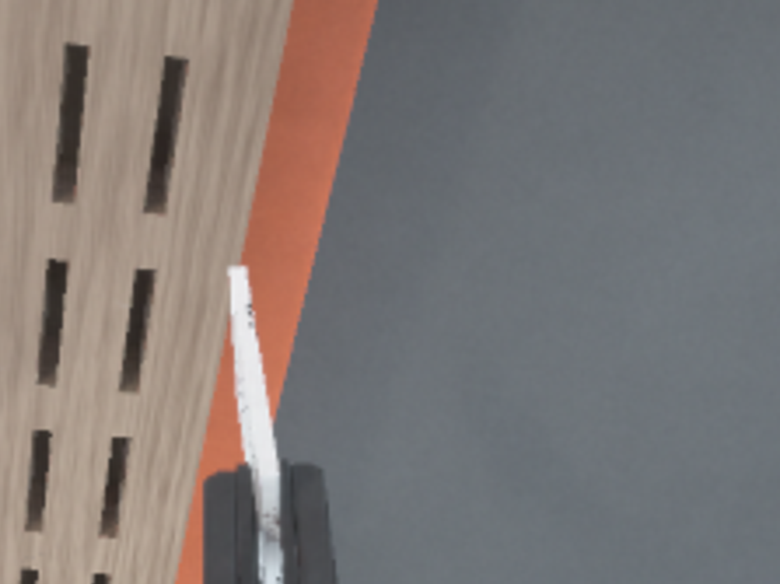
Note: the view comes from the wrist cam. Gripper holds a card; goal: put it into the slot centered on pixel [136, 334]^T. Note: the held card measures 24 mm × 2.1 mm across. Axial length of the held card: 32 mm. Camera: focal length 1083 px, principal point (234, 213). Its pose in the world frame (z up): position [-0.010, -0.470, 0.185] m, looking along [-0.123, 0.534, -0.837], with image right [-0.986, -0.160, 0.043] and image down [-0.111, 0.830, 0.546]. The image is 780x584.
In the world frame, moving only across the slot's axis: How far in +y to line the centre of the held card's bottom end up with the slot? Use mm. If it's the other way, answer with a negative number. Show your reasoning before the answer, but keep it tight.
Move right ≈ -14.9 mm, along [-0.99, -0.14, 0.00]
Move away from the camera ≈ 17.1 mm, along [-0.14, 0.99, 0.00]
y: -14.9 × -0.14 + 17.1 × 0.99 = 19.0 mm
=> 19.0

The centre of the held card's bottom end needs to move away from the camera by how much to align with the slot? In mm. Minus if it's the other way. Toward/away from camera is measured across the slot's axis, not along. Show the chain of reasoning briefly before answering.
Leading end at (240, 332), slot at (136, 334)
Gap along the axis ≈ 20.7 mm
Pushed straight in, it lands at (233, 243)
Its miss has a component of 89.6 px towards the camera
Scale that way ≈ 5.24 px/mm
Offset = 89.6 / 5.24 = 17.1 mm
=> 17.1

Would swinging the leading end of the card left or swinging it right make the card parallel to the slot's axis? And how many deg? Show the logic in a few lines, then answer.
Leading end at (240, 332)
30 mm back along its center line: (269, 527)
If it were straight, that would be at (253, 508)
The difference has a component of 16.6 px right
At about 9.06 px/mm, that's 16.6 / 9.06 = 1.8 mm
Its back end leans asin(1.8 / 30) = 3° that way, so its leading end points left
=> Right, 3 deg

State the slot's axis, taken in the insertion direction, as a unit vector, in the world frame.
[0.00, 0.00, -1.00]

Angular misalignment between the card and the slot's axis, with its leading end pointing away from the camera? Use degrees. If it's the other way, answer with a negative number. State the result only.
-7

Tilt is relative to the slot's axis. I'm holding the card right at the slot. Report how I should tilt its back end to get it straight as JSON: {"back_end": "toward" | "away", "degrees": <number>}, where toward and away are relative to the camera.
{"back_end": "toward", "degrees": 7}

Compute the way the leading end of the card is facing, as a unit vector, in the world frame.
[0.08, -0.10, -0.99]

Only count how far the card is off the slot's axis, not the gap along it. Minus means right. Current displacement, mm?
-14.9 mm

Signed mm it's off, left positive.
-14.9 mm

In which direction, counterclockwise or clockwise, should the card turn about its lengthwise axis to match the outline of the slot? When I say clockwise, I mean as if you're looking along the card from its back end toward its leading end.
Clockwise

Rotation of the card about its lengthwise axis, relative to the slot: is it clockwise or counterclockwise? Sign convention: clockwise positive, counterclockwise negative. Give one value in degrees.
-12

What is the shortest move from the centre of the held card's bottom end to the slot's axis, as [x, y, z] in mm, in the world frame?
[12.3, 19.0, 0.0]

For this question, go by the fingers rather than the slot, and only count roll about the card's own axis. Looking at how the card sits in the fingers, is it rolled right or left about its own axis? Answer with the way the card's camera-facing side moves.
Right

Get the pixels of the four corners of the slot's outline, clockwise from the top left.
(135, 268), (156, 270), (138, 394), (118, 392)

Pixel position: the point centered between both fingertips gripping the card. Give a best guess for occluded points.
(265, 483)

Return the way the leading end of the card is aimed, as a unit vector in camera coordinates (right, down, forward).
[-0.10, -0.64, 0.76]

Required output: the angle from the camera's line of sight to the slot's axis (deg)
39 deg

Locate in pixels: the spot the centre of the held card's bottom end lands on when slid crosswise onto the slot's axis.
(132, 428)
